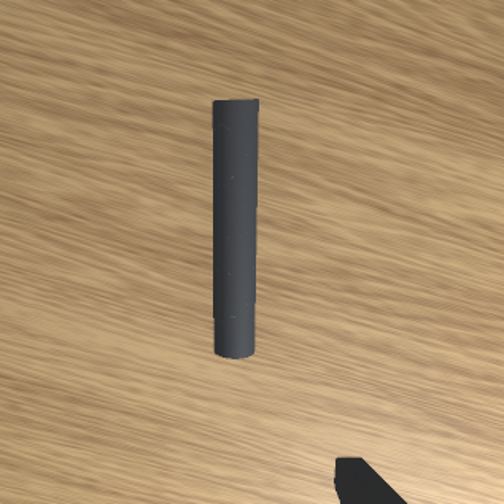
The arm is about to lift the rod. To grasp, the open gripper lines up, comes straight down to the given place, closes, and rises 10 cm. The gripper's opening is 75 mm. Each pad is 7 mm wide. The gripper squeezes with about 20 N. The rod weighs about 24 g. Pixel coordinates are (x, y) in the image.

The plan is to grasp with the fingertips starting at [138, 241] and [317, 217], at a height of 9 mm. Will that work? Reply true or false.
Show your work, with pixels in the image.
Way in: clear.
The fingers overlap it by 9 mm from their tips.
Width at the pads: 17 mm
Once gripped, the pads press on it about 5° from head-on.
Weight: about 24 g
Center of mass: [234, 232], 2 mm horizontally from the middle of where it's gripped
The pads can hold that.
Answer: true
